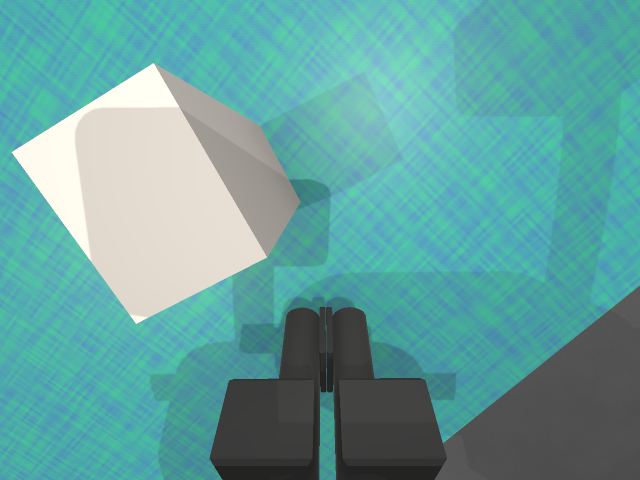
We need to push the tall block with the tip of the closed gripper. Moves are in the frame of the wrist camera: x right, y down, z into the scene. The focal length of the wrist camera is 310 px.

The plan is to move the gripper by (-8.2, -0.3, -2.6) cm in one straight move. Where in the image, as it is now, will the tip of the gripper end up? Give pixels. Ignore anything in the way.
(32, 345)

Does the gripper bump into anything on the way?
No

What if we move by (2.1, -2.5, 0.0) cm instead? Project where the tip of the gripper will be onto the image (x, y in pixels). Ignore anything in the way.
(383, 260)

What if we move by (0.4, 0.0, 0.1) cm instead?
(335, 327)

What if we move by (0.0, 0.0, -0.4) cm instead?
(326, 331)
